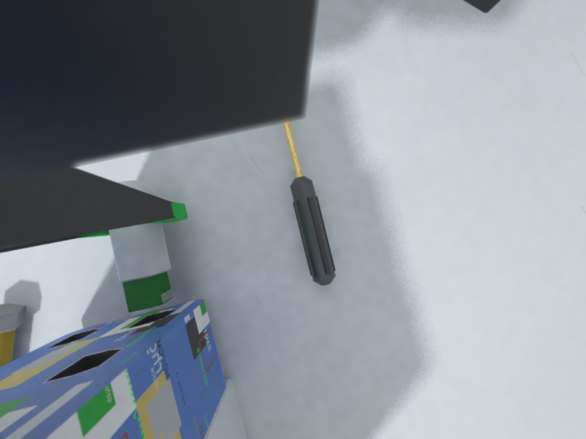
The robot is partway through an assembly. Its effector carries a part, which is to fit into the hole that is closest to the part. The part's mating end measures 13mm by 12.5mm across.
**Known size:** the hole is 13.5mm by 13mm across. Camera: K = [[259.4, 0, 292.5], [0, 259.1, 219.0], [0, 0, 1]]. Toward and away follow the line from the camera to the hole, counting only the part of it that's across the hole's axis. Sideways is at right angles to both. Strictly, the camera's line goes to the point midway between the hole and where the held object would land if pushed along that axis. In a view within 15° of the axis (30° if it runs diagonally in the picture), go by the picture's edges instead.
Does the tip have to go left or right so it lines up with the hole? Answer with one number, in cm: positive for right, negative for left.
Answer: -0.1
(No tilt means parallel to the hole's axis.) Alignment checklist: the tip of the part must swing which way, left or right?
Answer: right
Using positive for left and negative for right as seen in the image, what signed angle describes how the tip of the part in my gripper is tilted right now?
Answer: 2°
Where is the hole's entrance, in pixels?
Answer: [154, 317]
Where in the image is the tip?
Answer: [152, 304]
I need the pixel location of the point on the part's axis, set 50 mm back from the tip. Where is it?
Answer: [128, 188]
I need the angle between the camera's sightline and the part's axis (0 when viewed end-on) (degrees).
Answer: 80°
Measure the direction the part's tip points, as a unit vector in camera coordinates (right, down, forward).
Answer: [0.21, 0.98, 0.00]
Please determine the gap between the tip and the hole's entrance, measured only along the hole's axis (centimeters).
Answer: 0.5 cm
